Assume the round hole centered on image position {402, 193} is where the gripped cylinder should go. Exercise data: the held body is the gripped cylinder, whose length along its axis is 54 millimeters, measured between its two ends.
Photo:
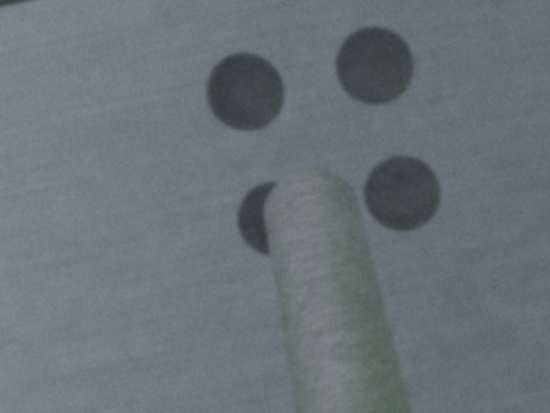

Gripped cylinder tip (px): (312, 211)
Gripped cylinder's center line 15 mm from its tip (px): (333, 310)
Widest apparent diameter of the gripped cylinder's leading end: 96 px
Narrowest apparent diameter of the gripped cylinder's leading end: 81 px
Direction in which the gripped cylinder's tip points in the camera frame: [-0.22, -0.55, 0.80]
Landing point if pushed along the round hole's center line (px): (349, 131)

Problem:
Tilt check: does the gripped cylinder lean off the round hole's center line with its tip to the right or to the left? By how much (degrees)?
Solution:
9.5° left

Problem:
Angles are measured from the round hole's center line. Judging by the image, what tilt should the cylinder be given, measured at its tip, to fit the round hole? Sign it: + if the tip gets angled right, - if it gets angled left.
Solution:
9.5°

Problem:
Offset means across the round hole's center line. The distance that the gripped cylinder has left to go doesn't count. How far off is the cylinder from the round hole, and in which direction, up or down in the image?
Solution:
7.6 mm up

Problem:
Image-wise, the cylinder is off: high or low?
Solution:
High

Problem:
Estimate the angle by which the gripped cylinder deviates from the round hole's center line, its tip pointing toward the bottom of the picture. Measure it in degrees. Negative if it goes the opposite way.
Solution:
-20.8
